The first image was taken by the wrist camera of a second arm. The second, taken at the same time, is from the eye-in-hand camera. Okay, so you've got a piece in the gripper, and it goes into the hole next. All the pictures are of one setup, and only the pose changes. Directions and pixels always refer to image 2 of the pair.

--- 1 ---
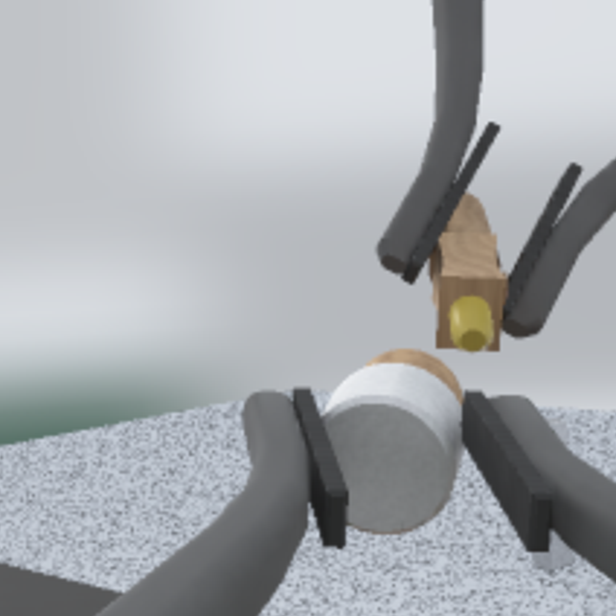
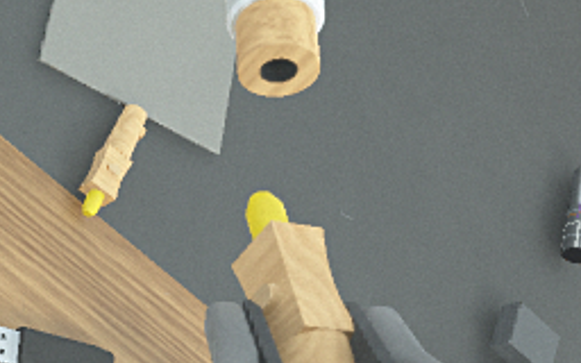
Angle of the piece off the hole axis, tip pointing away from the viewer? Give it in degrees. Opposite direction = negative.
2
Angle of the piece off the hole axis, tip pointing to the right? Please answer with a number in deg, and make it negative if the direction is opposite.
-12
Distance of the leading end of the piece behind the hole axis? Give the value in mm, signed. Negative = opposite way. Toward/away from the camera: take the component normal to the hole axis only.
-3.5
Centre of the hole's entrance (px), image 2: (278, 70)

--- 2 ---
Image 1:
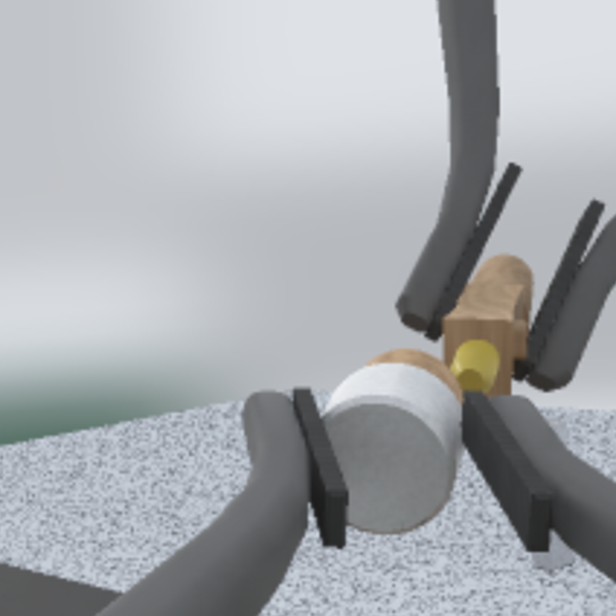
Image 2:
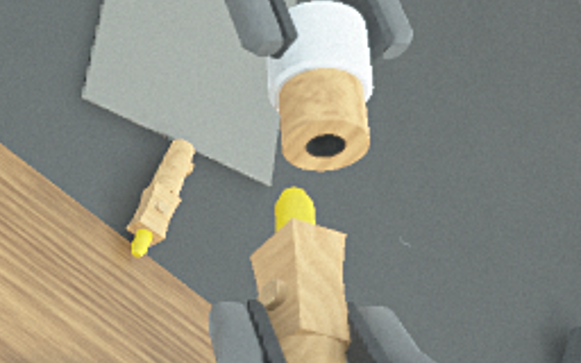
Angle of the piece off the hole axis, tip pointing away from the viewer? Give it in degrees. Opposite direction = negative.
1
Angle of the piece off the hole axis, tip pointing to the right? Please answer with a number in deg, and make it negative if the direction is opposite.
0
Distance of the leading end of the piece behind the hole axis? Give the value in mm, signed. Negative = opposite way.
-3.5
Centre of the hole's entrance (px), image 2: (325, 146)

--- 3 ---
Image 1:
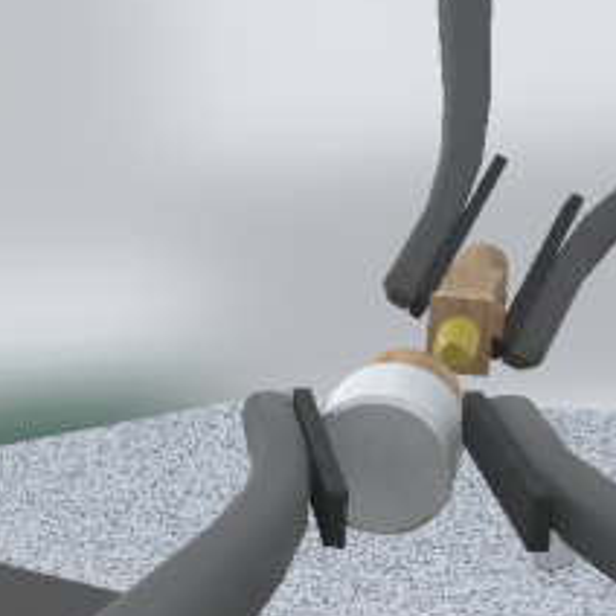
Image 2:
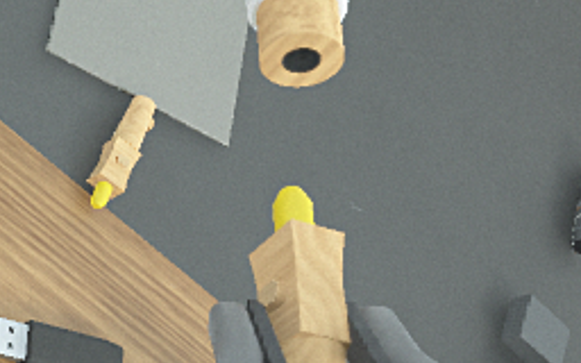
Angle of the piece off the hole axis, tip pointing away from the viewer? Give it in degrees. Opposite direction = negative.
0
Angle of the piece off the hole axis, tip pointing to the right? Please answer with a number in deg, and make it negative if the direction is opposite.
-1
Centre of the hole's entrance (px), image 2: (301, 60)

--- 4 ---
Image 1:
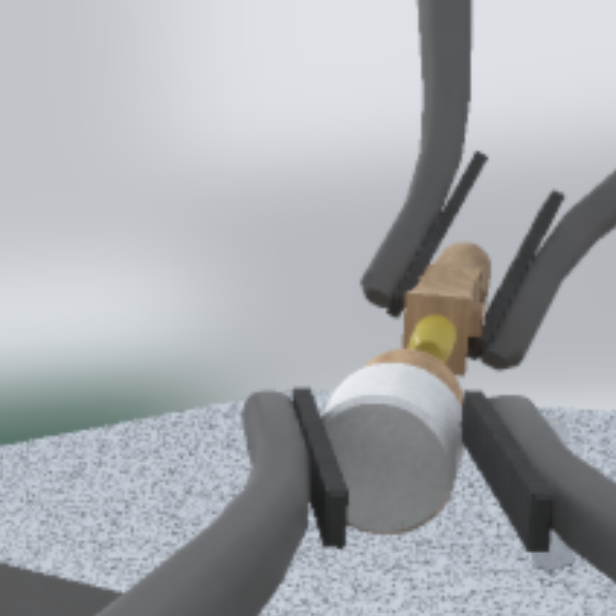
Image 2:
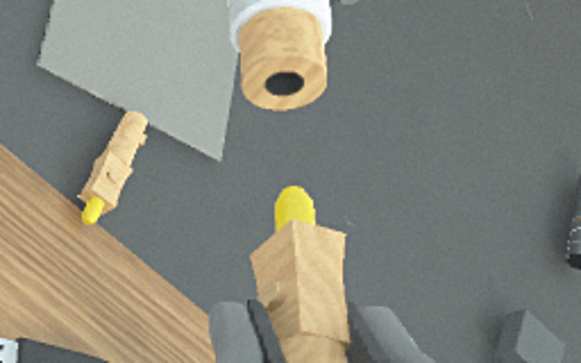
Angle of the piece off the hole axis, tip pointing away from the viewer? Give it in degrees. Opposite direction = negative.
0
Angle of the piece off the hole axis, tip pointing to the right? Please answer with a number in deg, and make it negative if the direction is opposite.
0
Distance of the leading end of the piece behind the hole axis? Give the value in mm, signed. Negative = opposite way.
0.0
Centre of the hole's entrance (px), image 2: (284, 83)
